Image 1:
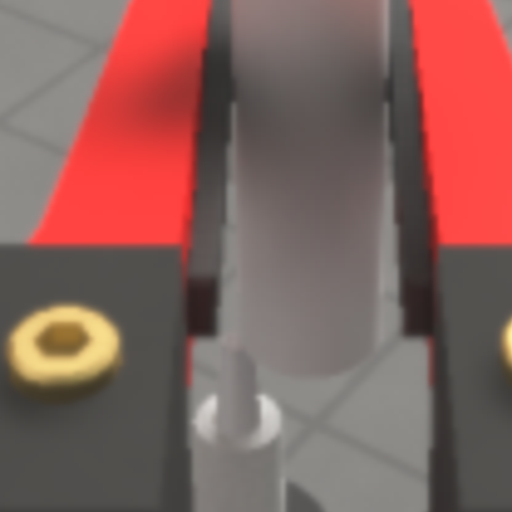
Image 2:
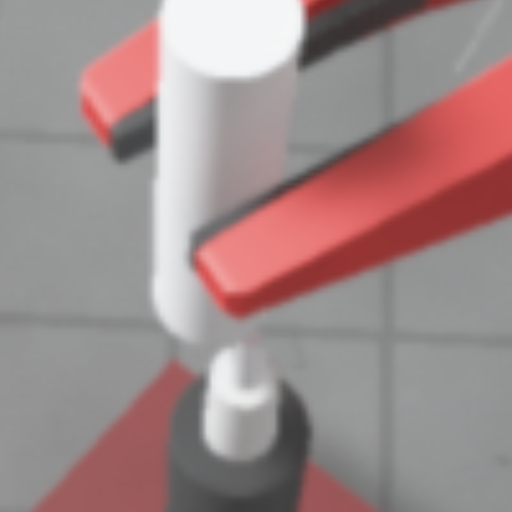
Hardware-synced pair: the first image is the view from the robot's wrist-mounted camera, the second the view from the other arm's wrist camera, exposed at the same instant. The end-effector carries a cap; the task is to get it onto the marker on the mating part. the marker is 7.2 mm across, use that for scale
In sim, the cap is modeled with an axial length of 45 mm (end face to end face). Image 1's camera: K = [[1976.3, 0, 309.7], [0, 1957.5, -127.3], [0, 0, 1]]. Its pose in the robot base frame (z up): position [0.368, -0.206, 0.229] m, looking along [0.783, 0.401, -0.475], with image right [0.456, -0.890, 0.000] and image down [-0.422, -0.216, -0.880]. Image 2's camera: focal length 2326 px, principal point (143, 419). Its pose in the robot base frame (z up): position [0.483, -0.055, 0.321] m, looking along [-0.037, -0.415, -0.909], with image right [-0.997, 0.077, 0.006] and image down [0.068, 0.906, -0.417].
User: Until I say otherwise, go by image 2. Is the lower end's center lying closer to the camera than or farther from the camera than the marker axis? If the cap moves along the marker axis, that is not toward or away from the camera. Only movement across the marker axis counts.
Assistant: Farther

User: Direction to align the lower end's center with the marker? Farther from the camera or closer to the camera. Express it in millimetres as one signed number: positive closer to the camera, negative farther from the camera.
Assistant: 3.9

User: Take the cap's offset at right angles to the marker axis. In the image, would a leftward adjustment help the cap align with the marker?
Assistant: No

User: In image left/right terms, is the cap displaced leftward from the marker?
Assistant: Yes

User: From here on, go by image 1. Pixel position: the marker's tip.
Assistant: (236, 340)

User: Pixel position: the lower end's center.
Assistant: (310, 331)

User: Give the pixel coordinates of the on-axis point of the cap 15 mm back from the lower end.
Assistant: (310, 169)

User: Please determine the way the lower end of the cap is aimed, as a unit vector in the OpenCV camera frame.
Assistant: [0.00, 0.88, 0.48]

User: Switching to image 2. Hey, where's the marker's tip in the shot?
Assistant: (249, 337)

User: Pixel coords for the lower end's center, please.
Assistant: (211, 296)

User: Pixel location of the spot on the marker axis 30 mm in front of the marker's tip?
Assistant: (267, 170)

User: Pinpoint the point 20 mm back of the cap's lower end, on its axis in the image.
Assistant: (219, 186)

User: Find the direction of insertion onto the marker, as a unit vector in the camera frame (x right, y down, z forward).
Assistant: [-0.01, 0.42, 0.91]

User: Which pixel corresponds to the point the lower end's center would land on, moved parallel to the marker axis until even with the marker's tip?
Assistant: (211, 297)

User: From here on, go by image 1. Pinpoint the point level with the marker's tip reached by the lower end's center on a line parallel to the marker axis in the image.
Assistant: (310, 333)
